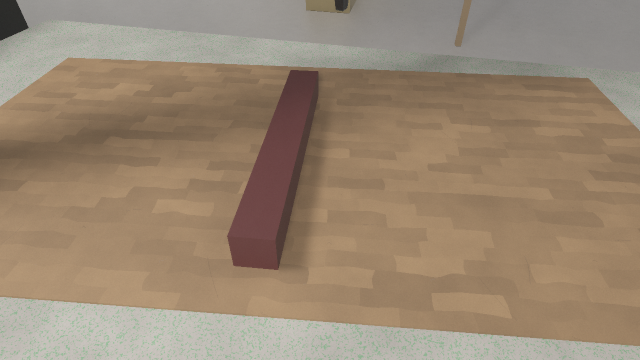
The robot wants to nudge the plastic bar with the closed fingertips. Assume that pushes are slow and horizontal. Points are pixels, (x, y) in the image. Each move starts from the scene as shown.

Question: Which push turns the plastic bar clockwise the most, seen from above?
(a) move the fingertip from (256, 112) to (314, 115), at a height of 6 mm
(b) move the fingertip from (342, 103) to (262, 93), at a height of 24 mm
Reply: (a)

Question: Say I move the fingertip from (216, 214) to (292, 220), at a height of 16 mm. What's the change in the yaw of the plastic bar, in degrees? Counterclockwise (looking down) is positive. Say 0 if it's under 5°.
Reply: 17

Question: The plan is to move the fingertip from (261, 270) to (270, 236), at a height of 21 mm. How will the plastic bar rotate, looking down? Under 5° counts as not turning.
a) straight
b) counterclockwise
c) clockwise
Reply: a
